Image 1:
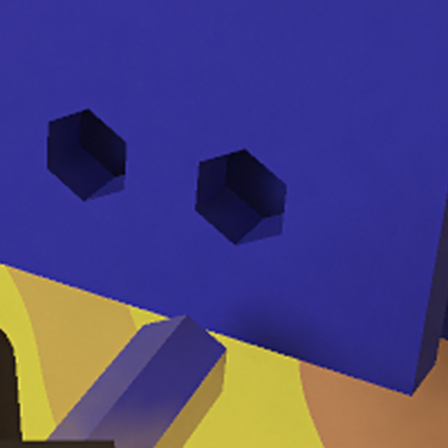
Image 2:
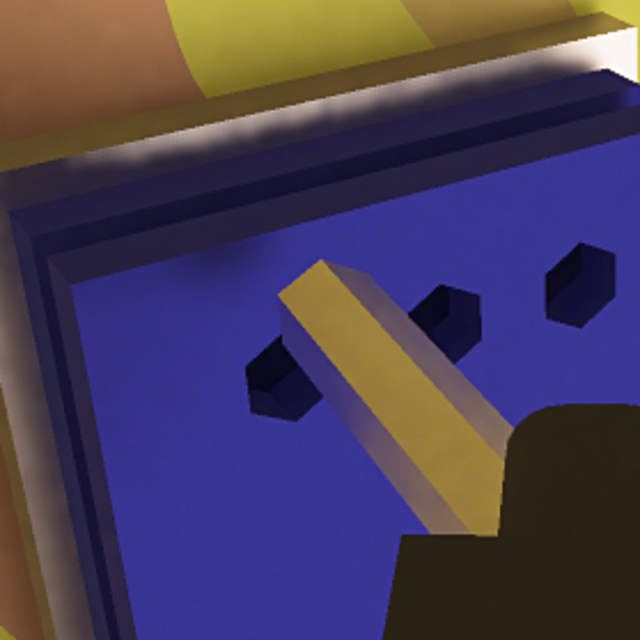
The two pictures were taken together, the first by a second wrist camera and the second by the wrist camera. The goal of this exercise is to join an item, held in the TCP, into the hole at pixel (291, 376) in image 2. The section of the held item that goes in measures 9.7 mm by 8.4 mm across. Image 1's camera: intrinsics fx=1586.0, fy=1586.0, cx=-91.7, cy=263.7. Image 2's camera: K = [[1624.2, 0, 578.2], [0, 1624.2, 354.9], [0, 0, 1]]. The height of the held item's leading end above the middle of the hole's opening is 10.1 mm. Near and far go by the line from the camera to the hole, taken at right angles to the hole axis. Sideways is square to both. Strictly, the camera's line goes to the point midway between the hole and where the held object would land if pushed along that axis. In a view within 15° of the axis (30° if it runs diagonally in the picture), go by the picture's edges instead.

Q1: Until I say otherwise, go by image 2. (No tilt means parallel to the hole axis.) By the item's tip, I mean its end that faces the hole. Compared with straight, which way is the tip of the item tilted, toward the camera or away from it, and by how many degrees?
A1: Away from the camera, 3°

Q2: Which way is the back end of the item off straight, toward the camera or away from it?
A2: Toward the camera, by 3°.

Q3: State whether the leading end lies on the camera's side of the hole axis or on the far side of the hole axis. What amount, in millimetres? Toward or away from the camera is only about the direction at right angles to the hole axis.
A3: Camera's side, 10 mm

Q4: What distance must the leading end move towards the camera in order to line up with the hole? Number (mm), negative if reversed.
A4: -10
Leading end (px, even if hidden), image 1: x=184, y=355
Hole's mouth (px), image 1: x=239, y=198
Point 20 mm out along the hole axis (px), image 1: x=142, y=285
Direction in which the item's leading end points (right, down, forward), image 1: [0.50, -0.43, 0.75]
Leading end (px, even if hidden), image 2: x=323, y=305
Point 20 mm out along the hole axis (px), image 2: x=386, y=472
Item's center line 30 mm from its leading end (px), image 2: x=466, y=472
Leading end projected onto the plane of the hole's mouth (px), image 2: x=275, y=263
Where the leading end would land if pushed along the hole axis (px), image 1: x=230, y=309

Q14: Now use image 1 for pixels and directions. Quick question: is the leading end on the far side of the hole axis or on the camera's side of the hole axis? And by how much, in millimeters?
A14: Far side, 10 mm

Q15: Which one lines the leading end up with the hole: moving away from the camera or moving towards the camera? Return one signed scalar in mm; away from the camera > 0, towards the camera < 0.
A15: -10
